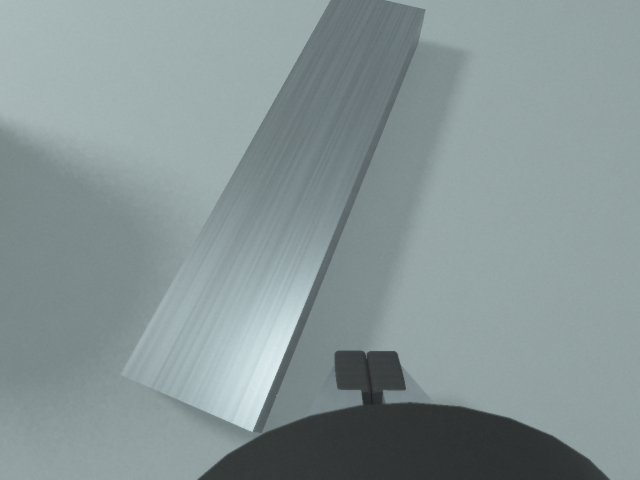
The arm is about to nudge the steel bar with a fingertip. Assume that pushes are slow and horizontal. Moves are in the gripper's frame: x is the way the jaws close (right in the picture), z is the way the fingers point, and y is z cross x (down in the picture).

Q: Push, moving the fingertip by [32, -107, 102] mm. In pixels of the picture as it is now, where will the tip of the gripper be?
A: [428, 14]

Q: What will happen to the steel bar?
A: It slides along with almost no turn.

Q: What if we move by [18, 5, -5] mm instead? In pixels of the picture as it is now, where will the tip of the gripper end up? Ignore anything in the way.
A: [434, 402]
